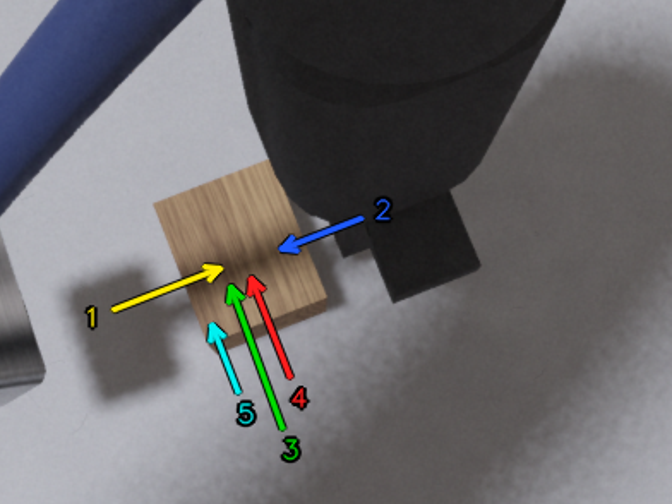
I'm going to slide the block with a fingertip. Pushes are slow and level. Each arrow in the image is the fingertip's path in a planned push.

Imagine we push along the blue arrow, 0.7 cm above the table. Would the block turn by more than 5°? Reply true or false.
false
